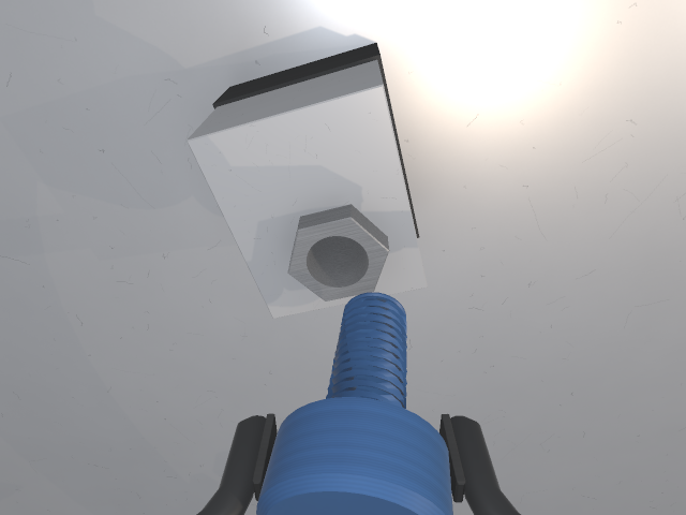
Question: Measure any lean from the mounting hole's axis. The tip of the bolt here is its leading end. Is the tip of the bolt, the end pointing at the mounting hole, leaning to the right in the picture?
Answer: Yes

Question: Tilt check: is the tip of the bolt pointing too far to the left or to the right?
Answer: right

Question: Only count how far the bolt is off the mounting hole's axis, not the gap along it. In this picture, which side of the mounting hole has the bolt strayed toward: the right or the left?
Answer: It has strayed toward the right.

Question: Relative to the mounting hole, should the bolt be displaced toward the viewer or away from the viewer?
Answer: Toward the viewer
